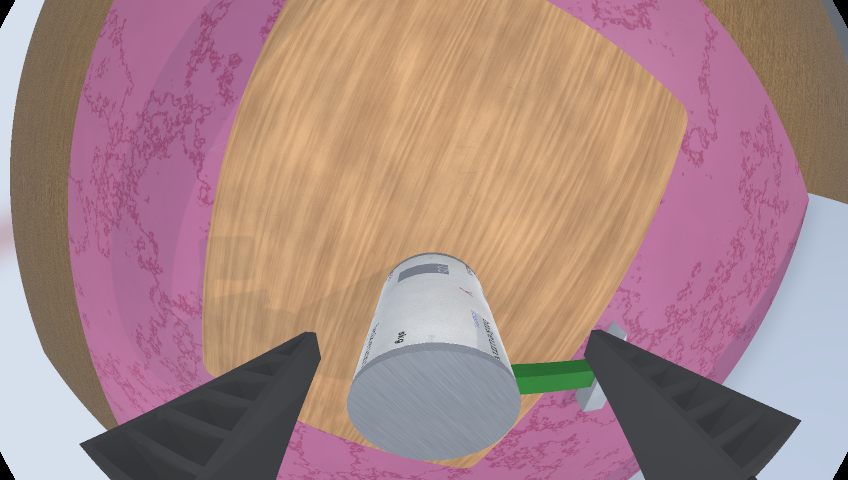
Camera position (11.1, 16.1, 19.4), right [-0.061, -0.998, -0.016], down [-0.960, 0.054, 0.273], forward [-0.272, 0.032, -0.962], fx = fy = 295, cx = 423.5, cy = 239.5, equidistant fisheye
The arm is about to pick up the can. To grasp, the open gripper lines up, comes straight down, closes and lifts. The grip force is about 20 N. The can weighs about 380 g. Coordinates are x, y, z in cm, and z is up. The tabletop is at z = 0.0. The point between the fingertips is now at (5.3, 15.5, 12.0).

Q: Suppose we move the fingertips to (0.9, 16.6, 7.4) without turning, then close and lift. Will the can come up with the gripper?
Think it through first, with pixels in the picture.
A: Open fingertips: (345, 362) and (515, 363)
Their height above the table: 7.4 cm
Way in: clear.
The fingers overlap it by 3.6 cm from their tips.
Width at the pads: 7.3 cm
Once gripped, the pads press on it head-on.
Weight: about 380 g
Center of mass: (433, 343), 0.1 cm horizontally from the middle of where it's gripped
The pads can hold that.
Answer: Yes.

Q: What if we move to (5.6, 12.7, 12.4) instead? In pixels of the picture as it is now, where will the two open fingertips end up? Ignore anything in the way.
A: (403, 346) and (655, 327)

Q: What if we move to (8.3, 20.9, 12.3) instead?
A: (172, 265) and (425, 278)

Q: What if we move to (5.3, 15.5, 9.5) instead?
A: (338, 310) and (561, 309)

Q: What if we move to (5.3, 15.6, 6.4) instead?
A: (354, 278) and (535, 279)
